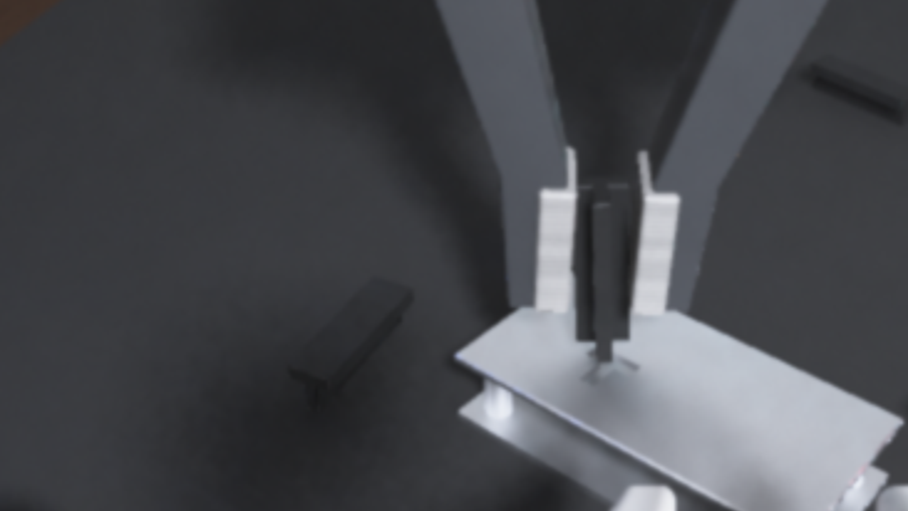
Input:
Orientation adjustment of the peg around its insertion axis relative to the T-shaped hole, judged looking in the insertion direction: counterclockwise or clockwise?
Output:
clockwise
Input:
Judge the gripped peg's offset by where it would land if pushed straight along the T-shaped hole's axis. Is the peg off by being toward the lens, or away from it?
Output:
Away from the lens, 1.9 mm.
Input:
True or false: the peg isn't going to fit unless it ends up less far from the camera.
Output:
True
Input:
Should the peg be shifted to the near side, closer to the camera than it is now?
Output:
Yes
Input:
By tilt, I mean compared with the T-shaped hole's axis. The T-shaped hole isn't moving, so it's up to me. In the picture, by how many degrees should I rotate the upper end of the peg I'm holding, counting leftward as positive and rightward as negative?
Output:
-3°
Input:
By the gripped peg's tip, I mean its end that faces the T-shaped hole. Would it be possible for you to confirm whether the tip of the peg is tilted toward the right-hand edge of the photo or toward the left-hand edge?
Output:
It is tilted toward the right-hand edge.
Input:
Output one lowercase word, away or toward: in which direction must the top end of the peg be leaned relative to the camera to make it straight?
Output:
toward
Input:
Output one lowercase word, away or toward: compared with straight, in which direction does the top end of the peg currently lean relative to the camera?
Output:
away
